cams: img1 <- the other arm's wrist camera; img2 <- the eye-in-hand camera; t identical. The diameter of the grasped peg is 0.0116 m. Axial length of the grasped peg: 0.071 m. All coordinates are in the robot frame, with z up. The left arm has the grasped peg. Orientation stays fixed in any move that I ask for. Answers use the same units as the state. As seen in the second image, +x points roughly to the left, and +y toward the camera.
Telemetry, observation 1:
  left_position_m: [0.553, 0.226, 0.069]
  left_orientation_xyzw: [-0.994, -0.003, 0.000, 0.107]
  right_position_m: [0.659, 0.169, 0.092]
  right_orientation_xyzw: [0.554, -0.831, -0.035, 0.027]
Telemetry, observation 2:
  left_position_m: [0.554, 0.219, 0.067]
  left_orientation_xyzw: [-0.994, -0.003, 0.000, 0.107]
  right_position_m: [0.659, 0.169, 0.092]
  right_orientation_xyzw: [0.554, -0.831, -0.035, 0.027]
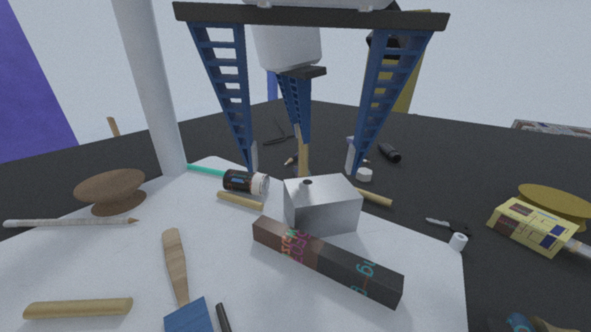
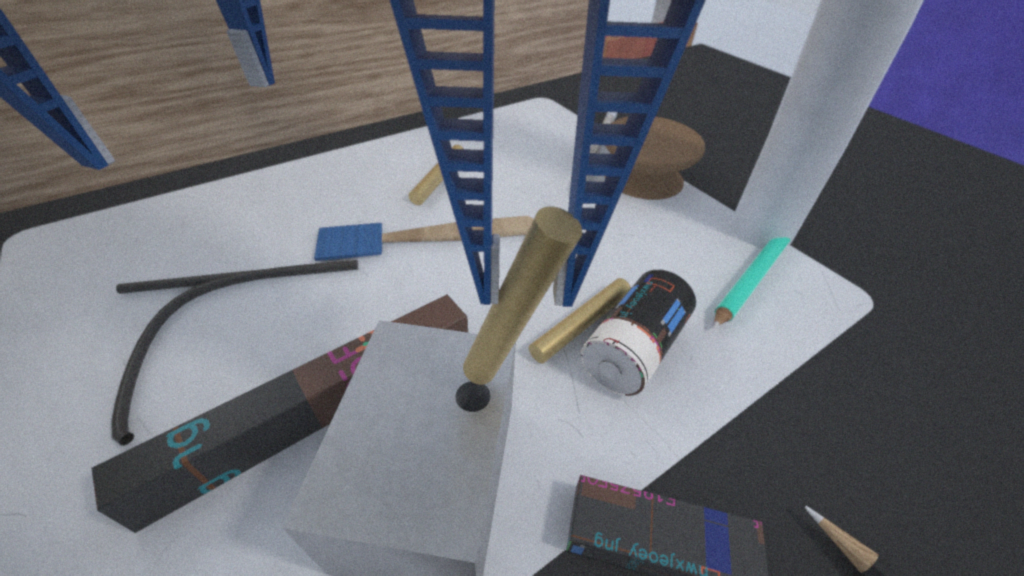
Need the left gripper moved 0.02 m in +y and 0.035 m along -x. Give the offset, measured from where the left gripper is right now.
[-0.035, 0.020, 0.000]
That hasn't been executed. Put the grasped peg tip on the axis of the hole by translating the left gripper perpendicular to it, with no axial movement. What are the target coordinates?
[0.556, 0.224, 0.067]
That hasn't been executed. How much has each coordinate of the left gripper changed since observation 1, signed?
[0.001, -0.007, -0.002]
